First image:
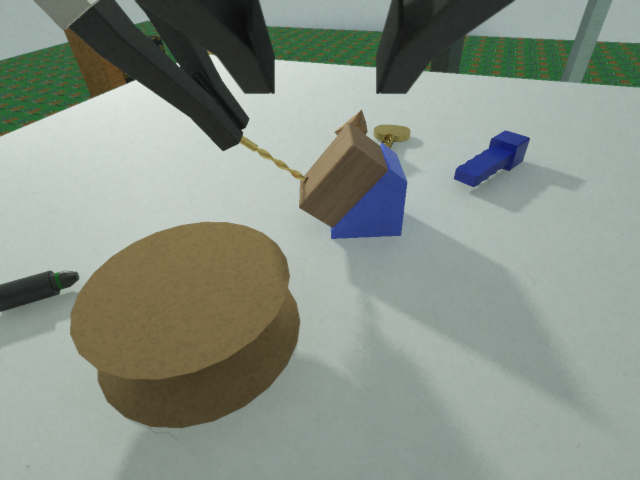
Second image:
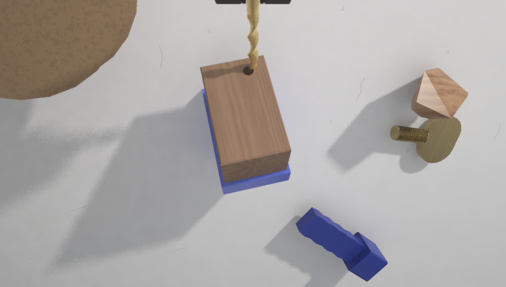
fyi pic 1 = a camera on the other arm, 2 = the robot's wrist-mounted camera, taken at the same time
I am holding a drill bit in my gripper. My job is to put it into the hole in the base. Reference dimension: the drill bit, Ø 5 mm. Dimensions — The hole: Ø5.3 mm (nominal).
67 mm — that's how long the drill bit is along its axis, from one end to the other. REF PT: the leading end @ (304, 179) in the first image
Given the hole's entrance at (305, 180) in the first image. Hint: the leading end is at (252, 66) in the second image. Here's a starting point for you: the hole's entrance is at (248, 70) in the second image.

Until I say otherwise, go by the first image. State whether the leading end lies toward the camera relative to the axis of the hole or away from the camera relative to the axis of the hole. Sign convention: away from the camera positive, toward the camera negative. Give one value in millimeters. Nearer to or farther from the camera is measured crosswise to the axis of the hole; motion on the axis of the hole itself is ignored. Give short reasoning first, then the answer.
The first image: leading end at (304, 179), hole at (305, 180)
The second image: leading end at (252, 66), hole at (248, 70)
Let g be the gap along the axis, d the offset away from the first image's camera, and s the offset downward in the first image
s ≈ 0.3 mm
In the first image it looks 1.1 mm out along the axis: 0.96 g + 0.29 d = 1.1
In the second image it looks 2.3 mm across the axis (right is positive): 0.79 d - 0.61 s = 2.3
Solving: g = 0.2 mm, d = 3.1 mm
Answer: 3.1
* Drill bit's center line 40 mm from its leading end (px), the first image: (251, 145)
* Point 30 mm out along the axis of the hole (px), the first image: (266, 155)
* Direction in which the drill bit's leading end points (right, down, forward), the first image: [0.79, 0.46, 0.41]
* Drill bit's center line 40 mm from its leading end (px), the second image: (252, 6)
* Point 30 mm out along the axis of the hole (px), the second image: (247, 28)
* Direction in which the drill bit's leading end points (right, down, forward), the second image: [0.00, 0.39, 0.92]
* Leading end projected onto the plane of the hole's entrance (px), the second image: (252, 66)
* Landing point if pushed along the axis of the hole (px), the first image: (304, 179)
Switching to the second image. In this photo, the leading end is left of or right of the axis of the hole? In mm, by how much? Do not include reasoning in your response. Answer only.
Right, 2.3 mm
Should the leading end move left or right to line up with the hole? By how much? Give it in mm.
Left, 2.3 mm
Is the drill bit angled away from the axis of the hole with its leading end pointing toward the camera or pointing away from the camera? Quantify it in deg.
0°
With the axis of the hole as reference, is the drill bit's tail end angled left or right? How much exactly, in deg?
0°
